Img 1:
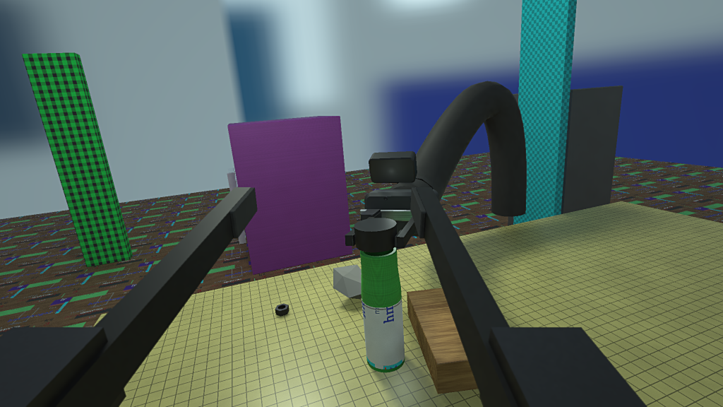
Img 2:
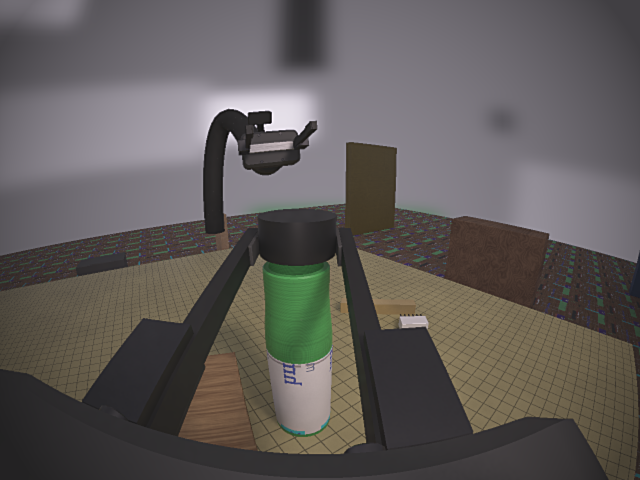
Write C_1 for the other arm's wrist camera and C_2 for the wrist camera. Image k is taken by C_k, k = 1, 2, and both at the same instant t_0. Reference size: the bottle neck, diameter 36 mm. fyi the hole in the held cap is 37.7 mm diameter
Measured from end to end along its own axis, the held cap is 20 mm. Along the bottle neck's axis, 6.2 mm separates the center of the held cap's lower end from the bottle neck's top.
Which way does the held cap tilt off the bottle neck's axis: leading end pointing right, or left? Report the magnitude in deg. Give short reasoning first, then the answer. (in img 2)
Leading end at (297, 252)
20 mm back along its center line: (297, 215)
If it were straight, that would be at (296, 215)
The difference has a component of 0.4 px right
At about 1.96 px/mm, that's 0.4 / 1.96 = 0.2 mm
Its upper end leans asin(0.2 / 20) = 1° that way, so its leading end points left
=> Left, 1°
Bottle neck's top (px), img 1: (378, 249)
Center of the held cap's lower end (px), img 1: (376, 244)
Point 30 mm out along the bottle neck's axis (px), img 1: (376, 220)
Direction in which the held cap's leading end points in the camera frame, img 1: [0.08, 0.96, 0.26]
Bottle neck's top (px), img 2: (296, 264)
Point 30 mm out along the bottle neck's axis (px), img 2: (294, 208)
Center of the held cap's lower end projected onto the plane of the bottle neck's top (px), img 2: (297, 263)
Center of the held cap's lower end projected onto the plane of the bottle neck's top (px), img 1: (377, 250)
